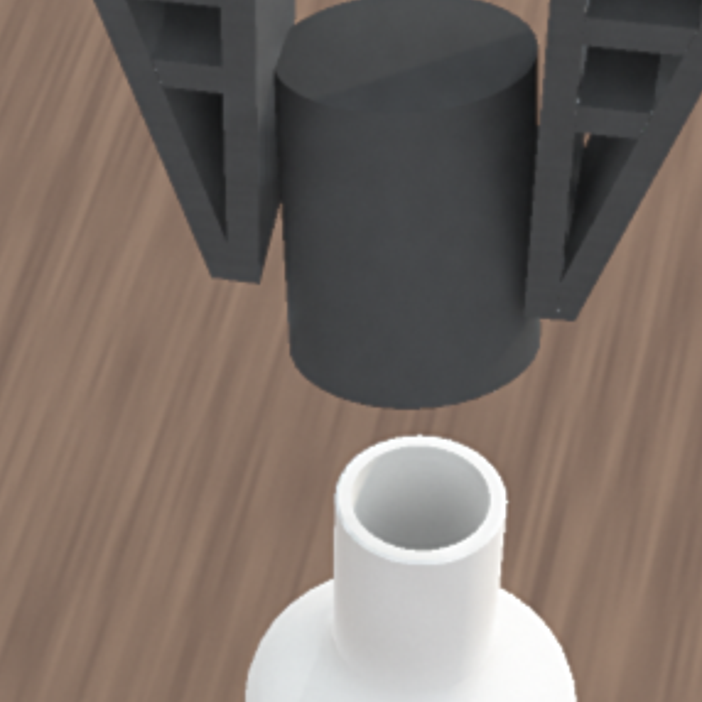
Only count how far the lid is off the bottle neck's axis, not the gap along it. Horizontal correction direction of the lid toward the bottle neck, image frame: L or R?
R
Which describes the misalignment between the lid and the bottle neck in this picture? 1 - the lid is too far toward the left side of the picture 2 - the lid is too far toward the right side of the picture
1
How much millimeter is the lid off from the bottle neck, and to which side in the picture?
1.2 mm to the left
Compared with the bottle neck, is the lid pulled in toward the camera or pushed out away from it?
Pulled in
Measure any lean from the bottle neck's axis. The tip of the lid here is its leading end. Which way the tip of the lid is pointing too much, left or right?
It points too much to the right.
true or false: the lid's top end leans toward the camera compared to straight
false
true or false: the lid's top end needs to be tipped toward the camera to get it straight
true
